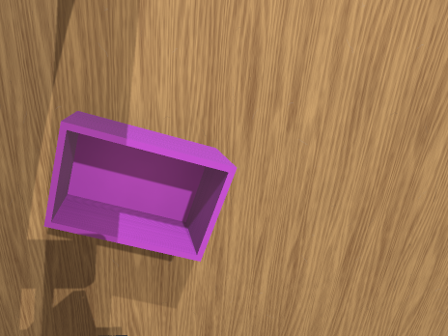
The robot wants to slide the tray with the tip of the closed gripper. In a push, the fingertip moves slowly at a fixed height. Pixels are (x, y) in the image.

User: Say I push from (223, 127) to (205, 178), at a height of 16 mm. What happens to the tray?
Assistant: It slides, and turns clockwise by about 20° (seen from above).

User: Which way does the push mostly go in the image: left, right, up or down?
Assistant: down
